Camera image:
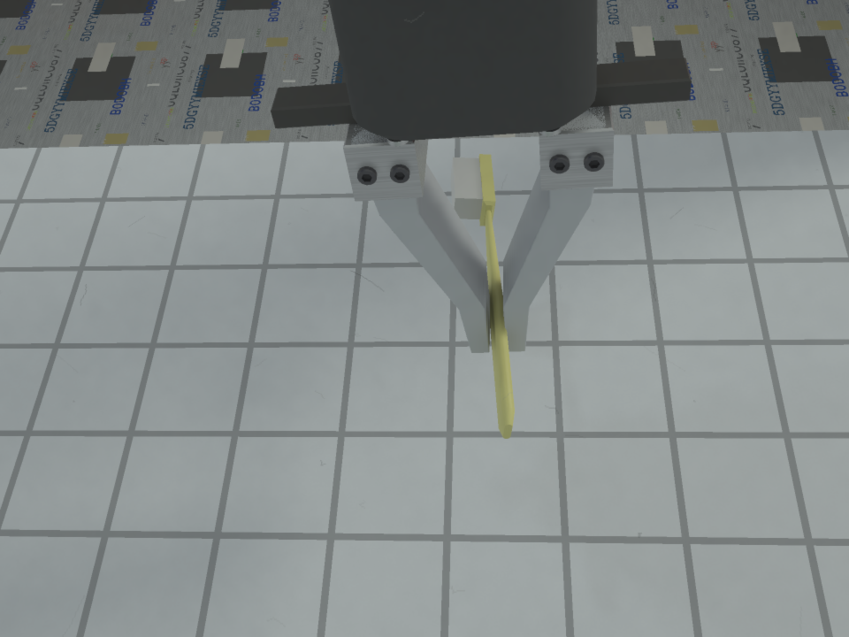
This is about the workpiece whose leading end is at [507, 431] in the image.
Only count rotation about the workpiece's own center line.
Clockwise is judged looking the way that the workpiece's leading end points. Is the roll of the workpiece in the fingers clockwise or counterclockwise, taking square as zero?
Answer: counterclockwise
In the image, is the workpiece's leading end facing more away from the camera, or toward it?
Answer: toward
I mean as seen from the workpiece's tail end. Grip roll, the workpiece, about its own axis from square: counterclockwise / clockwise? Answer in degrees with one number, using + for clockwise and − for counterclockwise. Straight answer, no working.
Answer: -11
